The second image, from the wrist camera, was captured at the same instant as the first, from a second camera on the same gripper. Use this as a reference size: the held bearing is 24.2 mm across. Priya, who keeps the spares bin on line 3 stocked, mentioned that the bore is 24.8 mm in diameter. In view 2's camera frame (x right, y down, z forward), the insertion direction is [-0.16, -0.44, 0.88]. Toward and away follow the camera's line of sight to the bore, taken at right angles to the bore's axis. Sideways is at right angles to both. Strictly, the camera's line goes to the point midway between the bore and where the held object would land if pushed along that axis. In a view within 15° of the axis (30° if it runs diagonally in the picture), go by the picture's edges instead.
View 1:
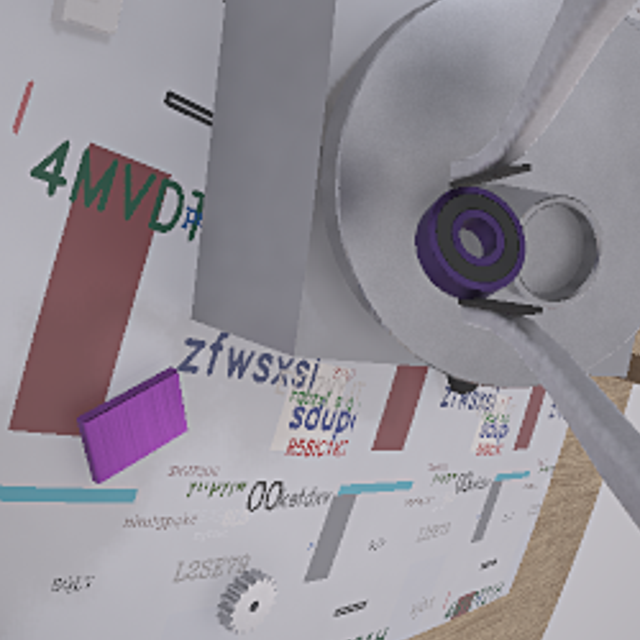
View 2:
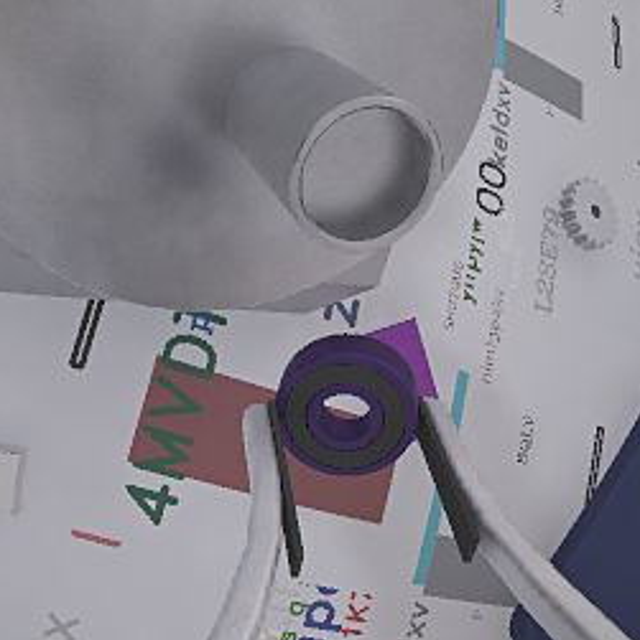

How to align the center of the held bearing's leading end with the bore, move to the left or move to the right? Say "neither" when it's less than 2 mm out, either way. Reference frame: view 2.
Right
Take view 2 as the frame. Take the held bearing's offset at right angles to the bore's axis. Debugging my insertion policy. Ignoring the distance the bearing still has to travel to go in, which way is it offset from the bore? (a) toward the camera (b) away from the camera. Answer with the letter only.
b
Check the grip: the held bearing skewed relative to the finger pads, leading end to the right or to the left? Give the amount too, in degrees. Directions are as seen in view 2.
Right, 17.6 degrees
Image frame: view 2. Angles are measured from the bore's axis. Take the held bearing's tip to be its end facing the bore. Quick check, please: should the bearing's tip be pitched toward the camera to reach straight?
Yes
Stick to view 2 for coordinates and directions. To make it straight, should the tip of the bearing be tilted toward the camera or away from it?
The tip should be tilted 23.2° toward the camera.
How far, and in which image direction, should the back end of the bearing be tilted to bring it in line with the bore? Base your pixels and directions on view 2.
15.9° to the right
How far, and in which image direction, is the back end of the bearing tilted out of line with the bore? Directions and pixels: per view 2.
15.9° to the left
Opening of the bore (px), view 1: (558, 252)
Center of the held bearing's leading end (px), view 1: (464, 248)
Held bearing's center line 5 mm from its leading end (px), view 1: (473, 240)
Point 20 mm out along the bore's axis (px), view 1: (598, 266)
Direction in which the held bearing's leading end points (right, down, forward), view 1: [-0.12, 0.31, 0.94]
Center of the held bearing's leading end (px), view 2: (348, 396)
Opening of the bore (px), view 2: (369, 178)
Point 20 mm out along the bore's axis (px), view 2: (423, 227)
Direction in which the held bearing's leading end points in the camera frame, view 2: [0.30, -0.33, 0.89]
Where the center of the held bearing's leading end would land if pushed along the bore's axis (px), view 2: (317, 345)
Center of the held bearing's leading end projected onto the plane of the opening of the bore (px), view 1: (439, 238)
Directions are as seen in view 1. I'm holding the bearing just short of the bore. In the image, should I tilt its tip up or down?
Up
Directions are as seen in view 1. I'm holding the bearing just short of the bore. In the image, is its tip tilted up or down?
Down
